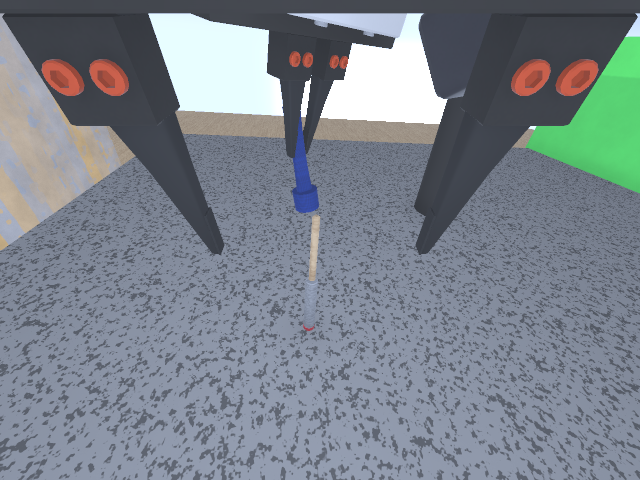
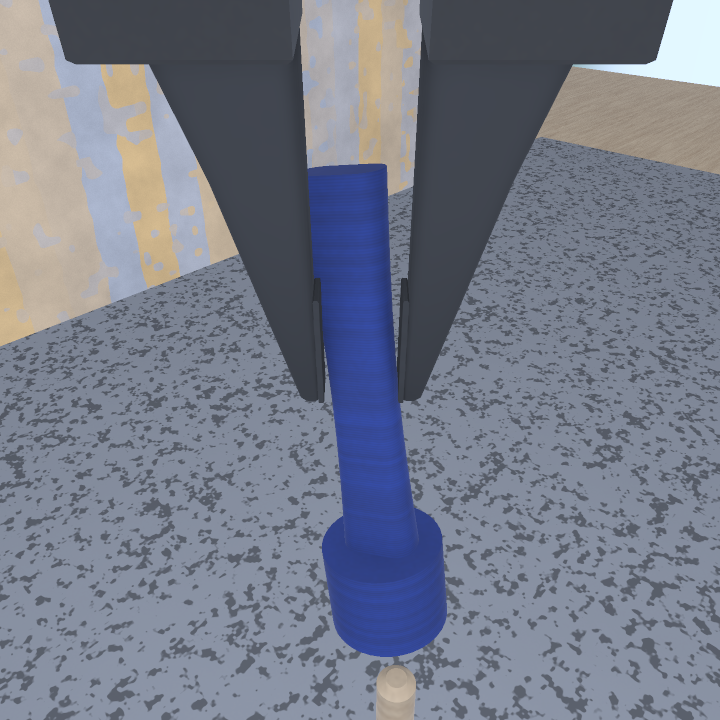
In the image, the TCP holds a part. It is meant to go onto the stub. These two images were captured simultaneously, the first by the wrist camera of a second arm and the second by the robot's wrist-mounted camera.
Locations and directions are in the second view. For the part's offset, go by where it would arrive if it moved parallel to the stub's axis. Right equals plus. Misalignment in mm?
-1 mm
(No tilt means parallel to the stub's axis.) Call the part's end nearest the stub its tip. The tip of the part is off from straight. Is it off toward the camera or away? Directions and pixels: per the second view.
toward
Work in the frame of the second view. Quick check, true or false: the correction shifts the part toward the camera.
True
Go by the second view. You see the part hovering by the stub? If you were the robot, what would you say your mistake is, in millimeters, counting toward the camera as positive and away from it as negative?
-8 mm
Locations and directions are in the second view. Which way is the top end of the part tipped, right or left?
It's tipped left.
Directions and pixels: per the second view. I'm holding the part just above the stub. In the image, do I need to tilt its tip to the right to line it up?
No
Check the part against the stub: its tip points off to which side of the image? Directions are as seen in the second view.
Right
